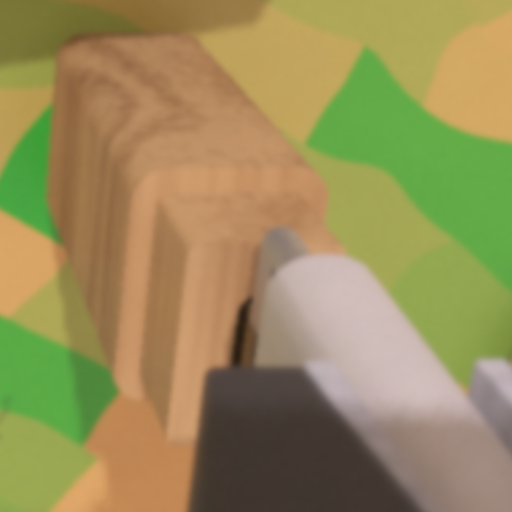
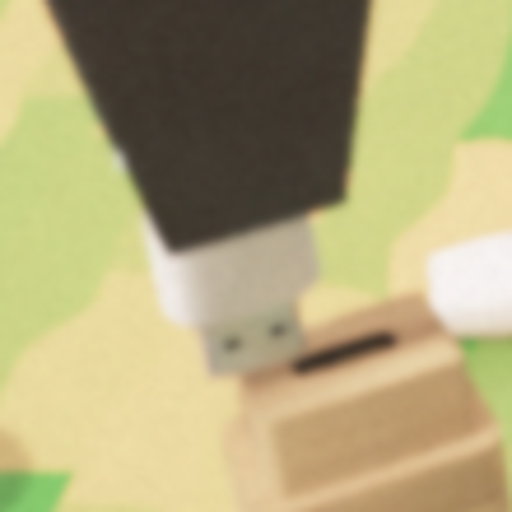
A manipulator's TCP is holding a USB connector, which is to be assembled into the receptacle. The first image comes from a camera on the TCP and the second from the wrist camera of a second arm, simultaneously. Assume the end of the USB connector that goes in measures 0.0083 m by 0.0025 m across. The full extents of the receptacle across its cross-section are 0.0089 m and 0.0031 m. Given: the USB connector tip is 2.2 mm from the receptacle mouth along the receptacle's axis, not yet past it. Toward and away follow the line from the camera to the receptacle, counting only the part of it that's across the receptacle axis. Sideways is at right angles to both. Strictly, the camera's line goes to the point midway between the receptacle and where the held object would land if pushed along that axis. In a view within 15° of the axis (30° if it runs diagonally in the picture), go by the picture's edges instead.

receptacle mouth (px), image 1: [253, 348]
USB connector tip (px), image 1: [273, 278]
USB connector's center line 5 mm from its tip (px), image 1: [298, 319]
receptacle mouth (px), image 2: [345, 353]
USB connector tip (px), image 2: [257, 361]
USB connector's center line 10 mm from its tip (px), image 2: [237, 261]
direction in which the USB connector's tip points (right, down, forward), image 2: [0.03, 0.83, 0.56]
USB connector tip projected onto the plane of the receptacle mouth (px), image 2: [261, 382]
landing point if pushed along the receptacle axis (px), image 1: [262, 262]

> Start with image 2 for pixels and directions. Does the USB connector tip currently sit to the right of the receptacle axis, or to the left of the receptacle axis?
left

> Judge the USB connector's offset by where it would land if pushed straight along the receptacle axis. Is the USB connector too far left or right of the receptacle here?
left

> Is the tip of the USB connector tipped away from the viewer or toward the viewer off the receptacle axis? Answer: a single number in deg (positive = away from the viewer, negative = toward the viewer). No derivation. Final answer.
2

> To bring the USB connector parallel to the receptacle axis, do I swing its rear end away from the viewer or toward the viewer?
away

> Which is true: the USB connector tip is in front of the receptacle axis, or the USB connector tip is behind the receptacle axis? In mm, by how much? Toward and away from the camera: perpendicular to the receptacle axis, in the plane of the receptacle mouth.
1 mm in front

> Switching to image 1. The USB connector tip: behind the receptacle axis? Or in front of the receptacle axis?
in front
